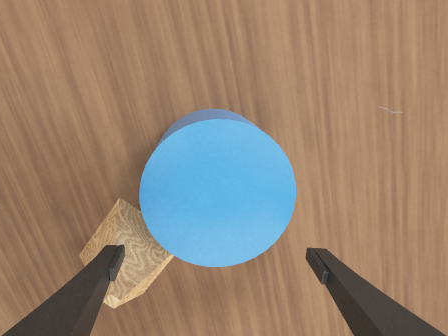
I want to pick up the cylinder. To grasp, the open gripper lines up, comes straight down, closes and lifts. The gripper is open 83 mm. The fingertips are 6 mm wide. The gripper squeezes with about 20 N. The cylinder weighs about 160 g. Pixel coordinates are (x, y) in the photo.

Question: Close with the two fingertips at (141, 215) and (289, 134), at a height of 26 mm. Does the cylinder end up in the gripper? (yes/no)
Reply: yes
